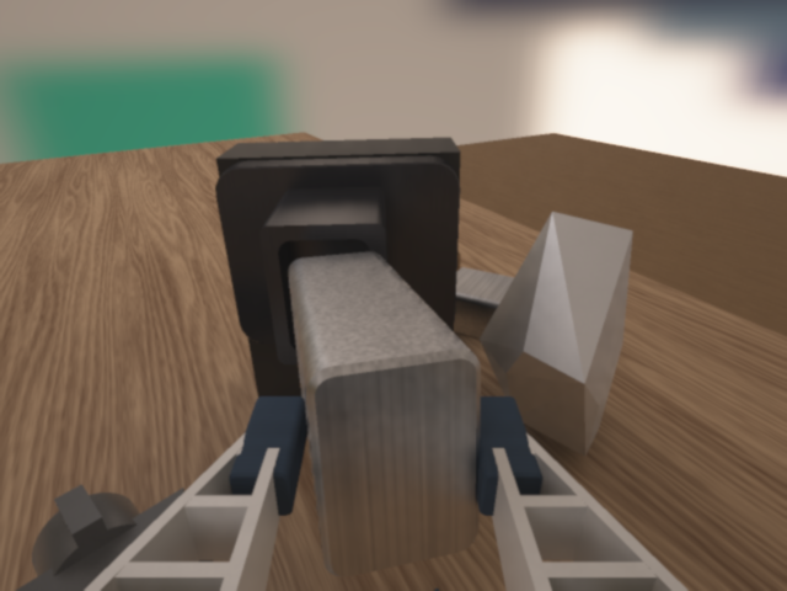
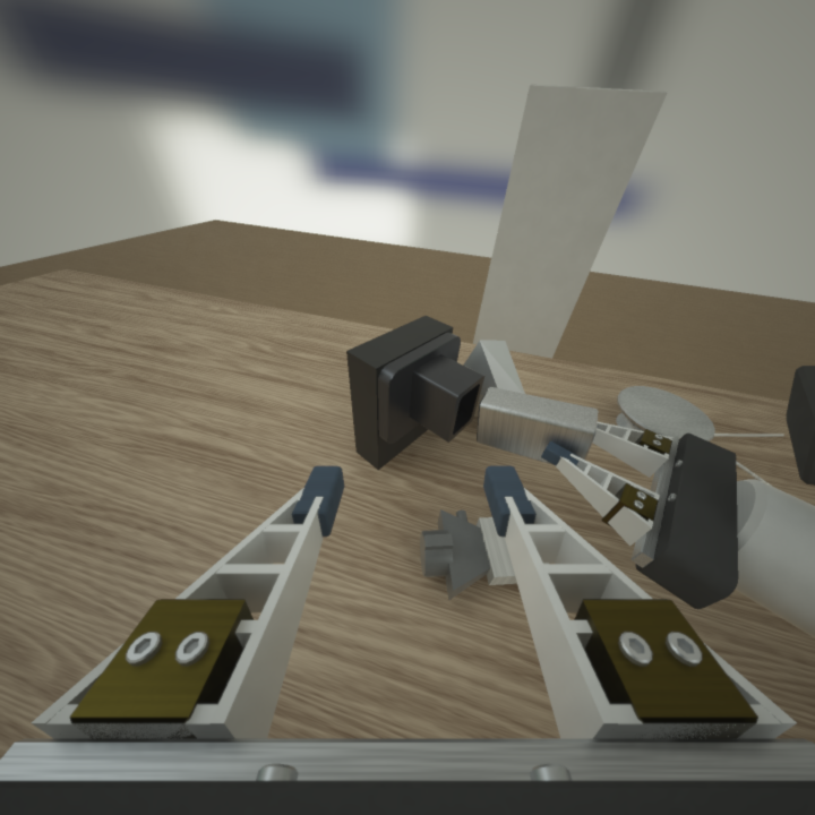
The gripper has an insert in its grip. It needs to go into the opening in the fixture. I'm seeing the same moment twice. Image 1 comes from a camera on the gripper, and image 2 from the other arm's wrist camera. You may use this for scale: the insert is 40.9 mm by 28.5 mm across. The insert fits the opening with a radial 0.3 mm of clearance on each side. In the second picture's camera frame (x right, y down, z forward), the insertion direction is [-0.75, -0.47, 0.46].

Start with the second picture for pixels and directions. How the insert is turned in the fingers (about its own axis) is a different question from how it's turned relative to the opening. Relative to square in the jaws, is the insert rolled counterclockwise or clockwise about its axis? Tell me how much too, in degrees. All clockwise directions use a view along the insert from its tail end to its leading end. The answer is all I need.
Counterclockwise, 3°
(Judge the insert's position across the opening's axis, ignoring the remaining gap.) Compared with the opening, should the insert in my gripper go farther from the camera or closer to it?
It should go closer to the camera.
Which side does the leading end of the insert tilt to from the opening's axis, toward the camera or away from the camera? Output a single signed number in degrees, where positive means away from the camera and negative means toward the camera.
-3
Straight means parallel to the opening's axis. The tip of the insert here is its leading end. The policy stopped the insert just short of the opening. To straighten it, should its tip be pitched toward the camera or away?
Its tip should be pitched away from the camera.
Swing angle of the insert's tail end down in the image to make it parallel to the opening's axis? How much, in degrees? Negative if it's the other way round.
16
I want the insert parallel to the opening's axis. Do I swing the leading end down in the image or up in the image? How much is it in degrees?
Up, 16°
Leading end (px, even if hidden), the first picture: [340, 318]
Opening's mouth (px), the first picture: [328, 298]
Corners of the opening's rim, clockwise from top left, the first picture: [276, 240], [369, 238], [374, 350], [291, 352]
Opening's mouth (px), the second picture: [466, 409]
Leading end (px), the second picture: [482, 414]
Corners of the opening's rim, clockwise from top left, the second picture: [460, 398], [480, 381], [470, 419], [451, 436]
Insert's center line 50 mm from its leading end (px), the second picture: [549, 431]
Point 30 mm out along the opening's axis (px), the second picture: [498, 428]
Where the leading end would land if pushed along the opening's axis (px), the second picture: [469, 407]
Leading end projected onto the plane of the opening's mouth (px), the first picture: [343, 299]
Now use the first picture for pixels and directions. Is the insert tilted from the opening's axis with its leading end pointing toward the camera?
No
